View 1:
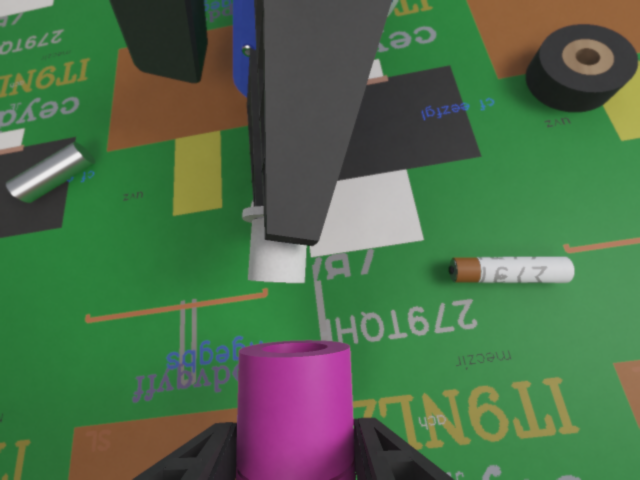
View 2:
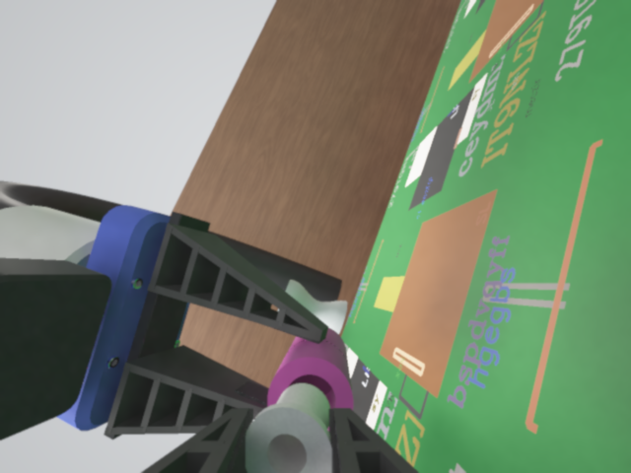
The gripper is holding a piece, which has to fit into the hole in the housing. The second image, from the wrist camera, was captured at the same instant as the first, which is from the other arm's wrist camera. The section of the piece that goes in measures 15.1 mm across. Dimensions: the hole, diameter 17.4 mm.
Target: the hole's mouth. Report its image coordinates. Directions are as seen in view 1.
(295, 347)
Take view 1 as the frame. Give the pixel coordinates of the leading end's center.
(276, 280)
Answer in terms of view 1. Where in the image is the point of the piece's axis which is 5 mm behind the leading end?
(277, 262)
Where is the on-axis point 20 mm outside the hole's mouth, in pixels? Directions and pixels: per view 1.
(294, 271)
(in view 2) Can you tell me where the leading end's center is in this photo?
(303, 410)
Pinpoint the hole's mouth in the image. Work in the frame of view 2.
(310, 401)
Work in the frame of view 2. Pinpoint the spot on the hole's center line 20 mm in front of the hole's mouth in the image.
(303, 435)
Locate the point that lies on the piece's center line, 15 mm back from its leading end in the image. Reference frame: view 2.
(290, 445)
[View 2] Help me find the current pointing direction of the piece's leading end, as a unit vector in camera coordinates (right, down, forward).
[0.16, 0.04, 0.99]
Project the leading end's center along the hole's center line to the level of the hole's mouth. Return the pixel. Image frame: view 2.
(309, 386)
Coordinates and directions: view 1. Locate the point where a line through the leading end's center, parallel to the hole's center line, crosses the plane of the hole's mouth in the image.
(276, 348)
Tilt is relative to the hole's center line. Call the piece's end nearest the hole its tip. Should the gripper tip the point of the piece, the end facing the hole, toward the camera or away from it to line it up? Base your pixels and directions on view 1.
Toward the camera
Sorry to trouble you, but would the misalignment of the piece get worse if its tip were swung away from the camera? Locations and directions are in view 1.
Yes
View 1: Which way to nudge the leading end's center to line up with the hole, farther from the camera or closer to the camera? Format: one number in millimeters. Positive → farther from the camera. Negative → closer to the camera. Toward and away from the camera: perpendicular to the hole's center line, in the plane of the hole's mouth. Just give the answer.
1
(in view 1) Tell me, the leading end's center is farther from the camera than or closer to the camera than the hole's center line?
closer
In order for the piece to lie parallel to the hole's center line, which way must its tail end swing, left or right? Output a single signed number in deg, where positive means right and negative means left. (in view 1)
-3.8
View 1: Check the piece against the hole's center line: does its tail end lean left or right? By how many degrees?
right, 3.8°
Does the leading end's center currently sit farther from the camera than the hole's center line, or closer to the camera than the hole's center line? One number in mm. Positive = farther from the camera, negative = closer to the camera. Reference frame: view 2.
-5
